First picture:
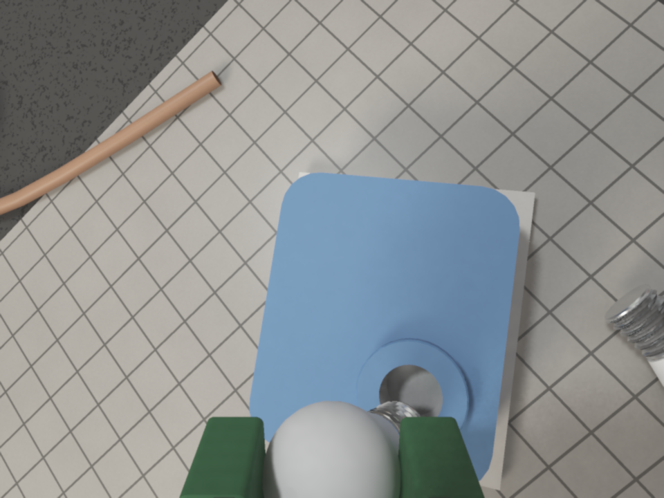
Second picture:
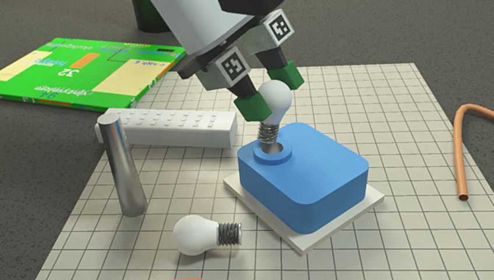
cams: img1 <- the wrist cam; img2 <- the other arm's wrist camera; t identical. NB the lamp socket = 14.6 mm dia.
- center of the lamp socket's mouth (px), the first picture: (410,396)
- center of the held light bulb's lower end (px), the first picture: (399,431)
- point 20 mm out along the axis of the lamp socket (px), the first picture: (401,417)
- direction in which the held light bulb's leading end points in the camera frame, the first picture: [0.53, 0.09, 0.84]
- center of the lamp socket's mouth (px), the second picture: (272,147)
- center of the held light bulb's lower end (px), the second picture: (266,139)
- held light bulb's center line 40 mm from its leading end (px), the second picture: (276,82)
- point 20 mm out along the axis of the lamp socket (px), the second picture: (271,122)
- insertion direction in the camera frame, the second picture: [0.06, 0.82, 0.57]
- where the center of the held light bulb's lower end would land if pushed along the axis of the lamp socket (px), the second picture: (266,142)
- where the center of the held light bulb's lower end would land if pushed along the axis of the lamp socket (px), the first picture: (400,429)

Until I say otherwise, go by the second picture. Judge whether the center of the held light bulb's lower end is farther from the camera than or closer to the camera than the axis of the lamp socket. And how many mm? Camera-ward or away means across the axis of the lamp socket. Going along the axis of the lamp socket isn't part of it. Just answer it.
farther, 6.8 mm

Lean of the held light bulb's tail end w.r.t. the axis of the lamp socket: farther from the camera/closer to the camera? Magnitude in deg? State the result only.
farther, 13.2°

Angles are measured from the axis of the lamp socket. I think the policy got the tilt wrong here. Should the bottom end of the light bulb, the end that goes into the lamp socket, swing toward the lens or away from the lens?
away

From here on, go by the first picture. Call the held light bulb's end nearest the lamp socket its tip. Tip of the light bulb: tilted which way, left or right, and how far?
17.6° to the right

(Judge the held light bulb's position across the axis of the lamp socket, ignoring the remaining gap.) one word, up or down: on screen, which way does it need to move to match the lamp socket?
up

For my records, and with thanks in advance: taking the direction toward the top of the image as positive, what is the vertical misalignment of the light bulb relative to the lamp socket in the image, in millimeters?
-7.4 mm
